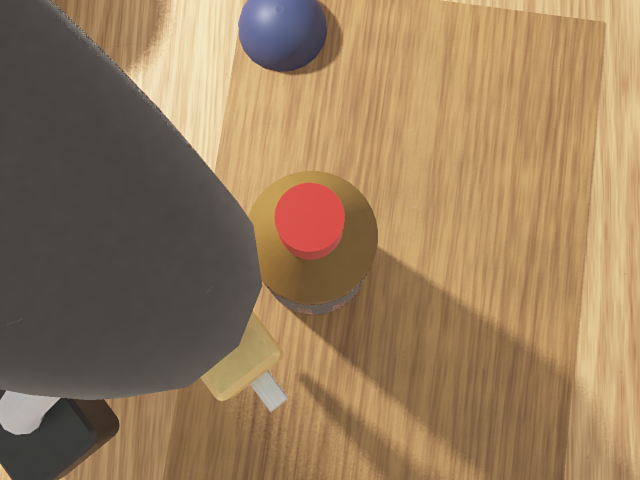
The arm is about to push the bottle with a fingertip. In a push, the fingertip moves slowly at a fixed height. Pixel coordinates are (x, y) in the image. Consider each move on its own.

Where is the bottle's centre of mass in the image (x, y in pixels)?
[312, 249]

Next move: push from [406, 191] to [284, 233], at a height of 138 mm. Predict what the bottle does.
It starts to tip over.

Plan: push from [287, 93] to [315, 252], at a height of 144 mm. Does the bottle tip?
Yes.
